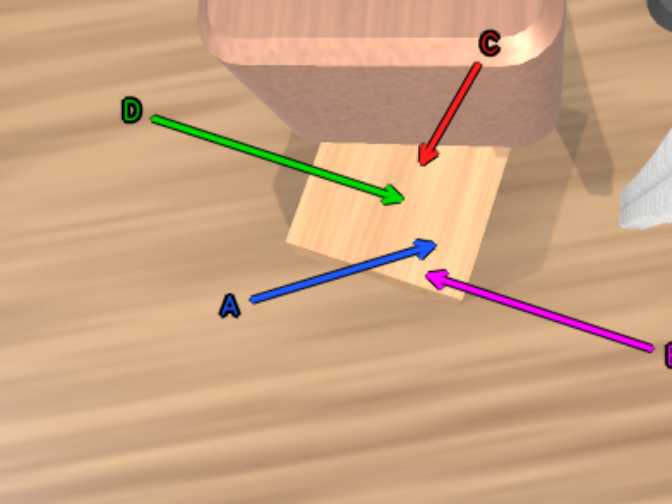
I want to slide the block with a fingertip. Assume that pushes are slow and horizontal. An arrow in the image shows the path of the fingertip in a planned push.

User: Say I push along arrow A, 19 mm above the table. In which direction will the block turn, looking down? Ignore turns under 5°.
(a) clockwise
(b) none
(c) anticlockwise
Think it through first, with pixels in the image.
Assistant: The push goes from (252, 299) to (431, 245).
In the image, it goes mostly right.
The center of mass is at (403, 193). Projected to the push's height, it's at (403, 187).
The push's line passes below the center of mass.
Pushing right, below the center of mass, turns it counterclockwise.
Answer: c
